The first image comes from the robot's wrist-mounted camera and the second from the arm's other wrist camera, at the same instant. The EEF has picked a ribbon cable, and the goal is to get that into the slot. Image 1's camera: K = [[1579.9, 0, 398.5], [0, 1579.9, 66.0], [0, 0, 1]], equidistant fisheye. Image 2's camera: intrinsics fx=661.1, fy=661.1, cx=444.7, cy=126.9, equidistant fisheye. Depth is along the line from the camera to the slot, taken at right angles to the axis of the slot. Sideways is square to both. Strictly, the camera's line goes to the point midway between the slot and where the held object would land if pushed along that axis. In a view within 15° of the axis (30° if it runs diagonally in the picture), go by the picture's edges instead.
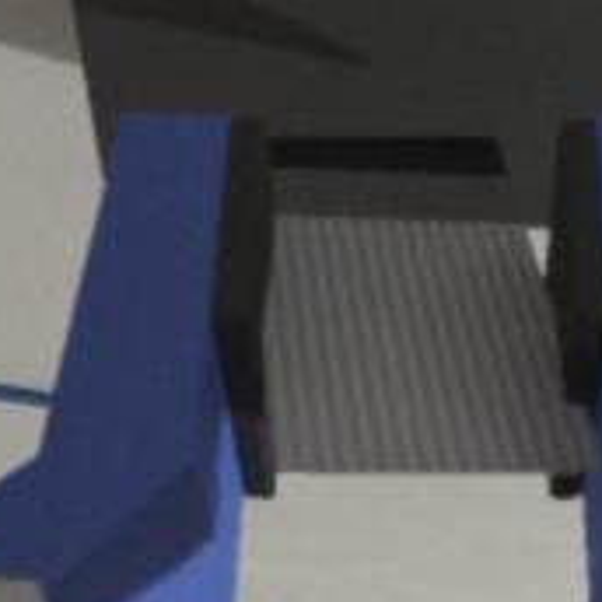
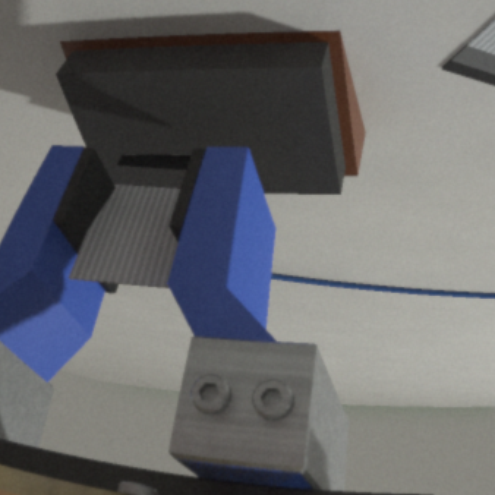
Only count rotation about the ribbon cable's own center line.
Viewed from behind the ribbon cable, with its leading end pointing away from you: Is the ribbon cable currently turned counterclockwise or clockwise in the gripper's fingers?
clockwise
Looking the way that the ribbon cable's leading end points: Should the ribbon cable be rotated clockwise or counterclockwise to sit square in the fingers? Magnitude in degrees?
counterclockwise, 9°
